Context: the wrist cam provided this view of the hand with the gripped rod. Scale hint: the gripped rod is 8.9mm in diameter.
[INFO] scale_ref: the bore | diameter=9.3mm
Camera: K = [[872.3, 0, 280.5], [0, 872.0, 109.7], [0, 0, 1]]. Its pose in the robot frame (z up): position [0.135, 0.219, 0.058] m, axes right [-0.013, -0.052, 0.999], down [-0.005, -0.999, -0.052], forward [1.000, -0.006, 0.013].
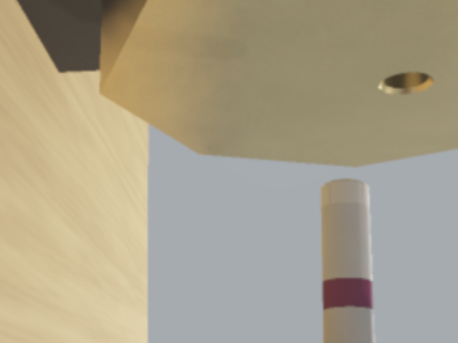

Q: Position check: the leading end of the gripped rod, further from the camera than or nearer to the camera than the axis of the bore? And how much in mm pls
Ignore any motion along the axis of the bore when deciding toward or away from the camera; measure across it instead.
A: 12 mm nearer
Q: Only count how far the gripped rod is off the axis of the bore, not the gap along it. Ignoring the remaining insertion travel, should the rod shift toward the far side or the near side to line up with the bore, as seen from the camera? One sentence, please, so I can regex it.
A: It should shift toward the far side.
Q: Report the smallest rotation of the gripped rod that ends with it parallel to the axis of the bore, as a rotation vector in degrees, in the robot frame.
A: [-3, 1, -1]
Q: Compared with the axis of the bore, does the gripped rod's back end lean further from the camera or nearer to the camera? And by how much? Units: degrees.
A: 0°
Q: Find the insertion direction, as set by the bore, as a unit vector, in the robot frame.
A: [0.39, 0.92, 0.00]
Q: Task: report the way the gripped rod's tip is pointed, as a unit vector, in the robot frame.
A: [0.38, 0.93, 0.05]
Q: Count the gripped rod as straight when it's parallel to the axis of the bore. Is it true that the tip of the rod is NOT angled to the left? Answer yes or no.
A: yes
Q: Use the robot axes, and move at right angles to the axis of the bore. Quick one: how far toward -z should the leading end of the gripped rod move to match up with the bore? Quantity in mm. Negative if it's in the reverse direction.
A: -15
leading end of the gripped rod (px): (344, 184)
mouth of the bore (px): (406, 83)
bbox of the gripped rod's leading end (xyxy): [324, 178, 364, 190]
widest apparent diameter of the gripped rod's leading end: 40 px
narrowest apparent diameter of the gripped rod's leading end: 12 px
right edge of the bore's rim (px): (429, 81)
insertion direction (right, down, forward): [-0.05, -0.92, 0.38]
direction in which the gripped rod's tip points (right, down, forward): [0.00, -0.93, 0.37]
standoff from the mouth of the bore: 24 mm
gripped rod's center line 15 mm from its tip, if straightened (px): (351, 265)
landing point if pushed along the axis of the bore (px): (334, 66)
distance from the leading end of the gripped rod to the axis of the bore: 18 mm
